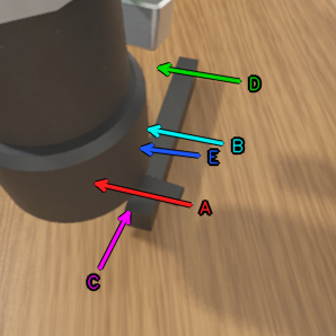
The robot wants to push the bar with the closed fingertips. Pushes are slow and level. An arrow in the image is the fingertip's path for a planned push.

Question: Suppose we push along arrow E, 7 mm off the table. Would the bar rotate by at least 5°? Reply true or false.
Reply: true

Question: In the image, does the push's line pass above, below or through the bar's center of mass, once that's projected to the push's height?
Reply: Below it

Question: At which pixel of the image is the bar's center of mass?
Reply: [167, 133]

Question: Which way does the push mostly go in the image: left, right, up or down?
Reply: left
